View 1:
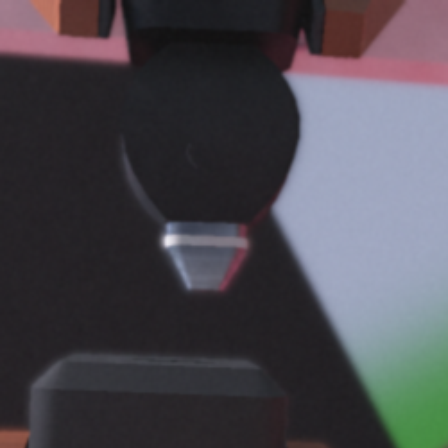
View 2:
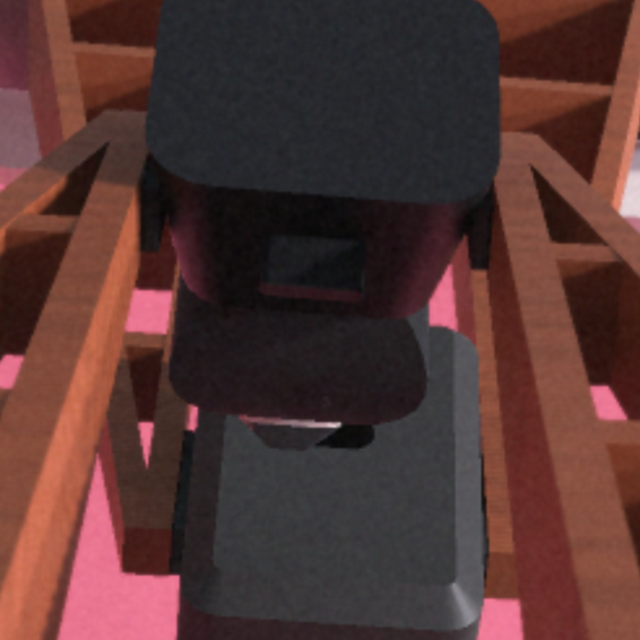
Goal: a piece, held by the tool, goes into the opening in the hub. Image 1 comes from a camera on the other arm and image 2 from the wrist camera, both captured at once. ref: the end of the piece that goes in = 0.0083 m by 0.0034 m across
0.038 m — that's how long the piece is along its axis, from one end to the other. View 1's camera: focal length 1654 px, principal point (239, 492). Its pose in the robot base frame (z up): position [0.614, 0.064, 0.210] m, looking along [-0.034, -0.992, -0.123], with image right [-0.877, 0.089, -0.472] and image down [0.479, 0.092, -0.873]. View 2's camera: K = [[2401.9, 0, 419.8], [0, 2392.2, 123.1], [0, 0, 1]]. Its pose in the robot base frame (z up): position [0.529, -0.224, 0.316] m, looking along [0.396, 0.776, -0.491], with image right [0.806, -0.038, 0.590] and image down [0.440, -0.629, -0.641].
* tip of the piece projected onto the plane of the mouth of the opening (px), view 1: (202, 359)
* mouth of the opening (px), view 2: (320, 430)
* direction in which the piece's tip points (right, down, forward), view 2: [-0.10, 0.69, 0.71]
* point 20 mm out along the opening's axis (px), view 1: (184, 147)
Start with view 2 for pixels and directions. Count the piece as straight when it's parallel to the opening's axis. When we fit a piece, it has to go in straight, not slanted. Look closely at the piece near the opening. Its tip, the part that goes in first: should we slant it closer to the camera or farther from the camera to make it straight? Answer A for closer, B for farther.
A
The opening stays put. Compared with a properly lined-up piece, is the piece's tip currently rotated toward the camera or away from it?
The tip is rotated 8° away from the camera.
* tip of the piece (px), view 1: (205, 290)
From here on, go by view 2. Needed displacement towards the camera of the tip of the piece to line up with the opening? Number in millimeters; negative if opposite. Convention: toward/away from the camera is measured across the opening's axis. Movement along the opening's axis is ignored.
-8
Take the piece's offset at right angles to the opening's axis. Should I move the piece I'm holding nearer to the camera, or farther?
I should move it farther.
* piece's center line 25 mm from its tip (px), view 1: (212, 42)
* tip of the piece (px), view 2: (288, 441)
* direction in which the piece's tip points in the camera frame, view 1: [-0.03, 1.00, -0.03]
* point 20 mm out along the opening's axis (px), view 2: (340, 237)
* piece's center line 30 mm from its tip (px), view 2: (318, 165)
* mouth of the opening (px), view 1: (177, 361)
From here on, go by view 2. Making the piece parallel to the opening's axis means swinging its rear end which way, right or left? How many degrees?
left, 1 degree
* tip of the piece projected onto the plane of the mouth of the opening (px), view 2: (282, 505)
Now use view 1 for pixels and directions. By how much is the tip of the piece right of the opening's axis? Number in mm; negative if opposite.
2
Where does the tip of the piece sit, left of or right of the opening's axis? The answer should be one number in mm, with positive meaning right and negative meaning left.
2
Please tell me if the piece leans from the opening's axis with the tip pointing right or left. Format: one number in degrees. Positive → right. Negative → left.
0
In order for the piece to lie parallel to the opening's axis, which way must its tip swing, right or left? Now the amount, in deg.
0 degrees
